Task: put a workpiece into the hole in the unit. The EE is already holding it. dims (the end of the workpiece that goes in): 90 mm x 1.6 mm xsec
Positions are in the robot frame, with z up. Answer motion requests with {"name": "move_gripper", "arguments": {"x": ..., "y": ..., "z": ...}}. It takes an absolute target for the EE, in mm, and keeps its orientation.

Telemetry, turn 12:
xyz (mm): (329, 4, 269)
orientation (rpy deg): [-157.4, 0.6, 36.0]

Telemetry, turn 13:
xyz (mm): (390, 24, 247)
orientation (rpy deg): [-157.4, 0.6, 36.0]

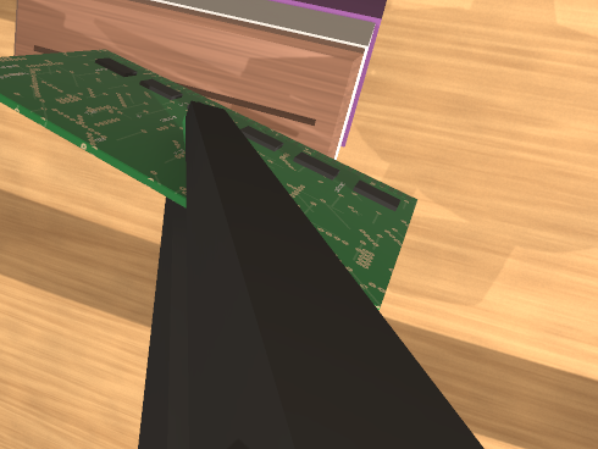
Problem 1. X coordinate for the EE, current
390 mm
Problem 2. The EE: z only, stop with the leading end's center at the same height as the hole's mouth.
{"name": "move_gripper", "arguments": {"x": 390, "y": 24, "z": 230}}
